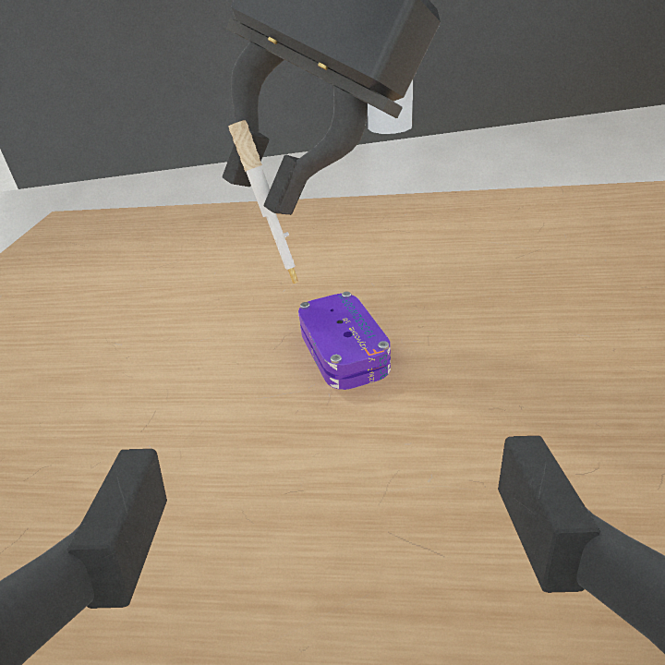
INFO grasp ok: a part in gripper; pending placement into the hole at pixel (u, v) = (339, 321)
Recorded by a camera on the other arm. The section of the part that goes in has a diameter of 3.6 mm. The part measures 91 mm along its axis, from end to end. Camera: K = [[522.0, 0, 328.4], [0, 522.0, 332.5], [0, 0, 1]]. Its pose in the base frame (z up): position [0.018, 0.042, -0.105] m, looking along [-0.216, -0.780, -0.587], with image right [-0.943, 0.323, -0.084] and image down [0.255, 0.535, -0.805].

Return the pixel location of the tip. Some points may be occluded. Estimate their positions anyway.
[295, 282]

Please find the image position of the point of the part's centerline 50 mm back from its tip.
[265, 199]

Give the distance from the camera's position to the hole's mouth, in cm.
29.3 cm

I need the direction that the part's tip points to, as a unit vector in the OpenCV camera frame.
[0.32, 0.89, 0.33]

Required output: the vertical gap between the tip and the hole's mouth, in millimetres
13.3 mm

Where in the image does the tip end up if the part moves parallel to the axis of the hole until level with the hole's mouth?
[298, 301]

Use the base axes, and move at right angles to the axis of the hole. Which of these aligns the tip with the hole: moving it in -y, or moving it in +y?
+y

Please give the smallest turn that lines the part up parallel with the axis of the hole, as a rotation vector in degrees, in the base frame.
[-19, -8, 0]

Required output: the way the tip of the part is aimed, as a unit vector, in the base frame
[-0.14, 0.33, -0.93]

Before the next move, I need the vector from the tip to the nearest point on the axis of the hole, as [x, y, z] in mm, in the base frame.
[-15.2, 30.9, 0.0]

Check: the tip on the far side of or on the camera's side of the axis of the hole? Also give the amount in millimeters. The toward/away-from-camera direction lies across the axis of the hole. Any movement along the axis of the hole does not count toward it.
far side, 26.2 mm

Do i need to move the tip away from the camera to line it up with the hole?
no

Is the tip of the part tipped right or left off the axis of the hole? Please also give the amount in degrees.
right, 13°

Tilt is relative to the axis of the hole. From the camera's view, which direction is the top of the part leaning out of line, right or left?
Left

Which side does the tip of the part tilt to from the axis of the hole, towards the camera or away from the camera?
towards

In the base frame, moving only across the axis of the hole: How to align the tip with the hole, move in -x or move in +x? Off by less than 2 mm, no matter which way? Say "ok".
-x
